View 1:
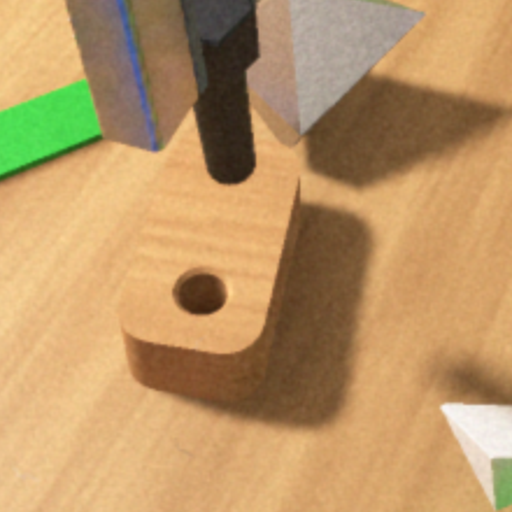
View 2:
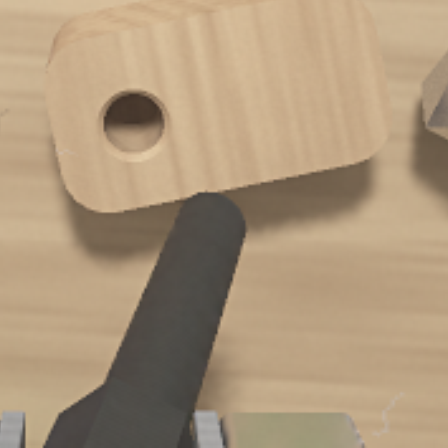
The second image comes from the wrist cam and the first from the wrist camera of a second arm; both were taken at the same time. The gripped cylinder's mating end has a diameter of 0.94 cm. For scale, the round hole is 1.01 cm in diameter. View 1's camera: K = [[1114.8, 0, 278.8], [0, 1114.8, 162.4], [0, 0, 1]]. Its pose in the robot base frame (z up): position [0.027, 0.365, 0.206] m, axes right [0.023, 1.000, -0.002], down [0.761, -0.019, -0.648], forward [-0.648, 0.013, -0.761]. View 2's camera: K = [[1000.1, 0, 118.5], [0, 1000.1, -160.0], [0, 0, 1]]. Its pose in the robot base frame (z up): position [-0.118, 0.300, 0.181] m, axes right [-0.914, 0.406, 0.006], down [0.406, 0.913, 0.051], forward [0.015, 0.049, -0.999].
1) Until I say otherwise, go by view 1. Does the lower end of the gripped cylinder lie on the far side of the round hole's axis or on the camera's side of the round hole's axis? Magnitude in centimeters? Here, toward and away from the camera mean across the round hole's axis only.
0.72 cm to the far side

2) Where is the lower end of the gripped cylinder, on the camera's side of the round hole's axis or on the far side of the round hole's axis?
far side

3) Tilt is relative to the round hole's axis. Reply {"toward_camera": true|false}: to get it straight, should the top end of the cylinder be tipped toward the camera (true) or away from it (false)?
{"toward_camera": false}

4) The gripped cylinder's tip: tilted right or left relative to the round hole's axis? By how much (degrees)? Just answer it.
3° right

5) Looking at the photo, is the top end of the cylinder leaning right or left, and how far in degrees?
Left, 3°

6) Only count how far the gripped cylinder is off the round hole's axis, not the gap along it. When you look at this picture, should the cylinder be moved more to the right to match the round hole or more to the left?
left
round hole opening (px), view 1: (202, 291)
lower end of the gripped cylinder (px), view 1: (230, 162)
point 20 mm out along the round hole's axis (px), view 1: (196, 231)
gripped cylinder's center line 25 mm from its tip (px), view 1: (220, 101)
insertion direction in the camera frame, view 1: [0.00, 0.65, 0.76]
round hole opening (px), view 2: (134, 125)
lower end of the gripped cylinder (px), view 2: (211, 224)
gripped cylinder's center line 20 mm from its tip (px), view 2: (179, 312)
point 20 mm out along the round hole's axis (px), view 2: (136, 172)
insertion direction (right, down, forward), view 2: [-0.01, -0.05, 1.00]
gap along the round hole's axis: 3.08 cm
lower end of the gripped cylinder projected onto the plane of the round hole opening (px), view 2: (193, 143)
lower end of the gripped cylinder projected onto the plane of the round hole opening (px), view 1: (236, 259)
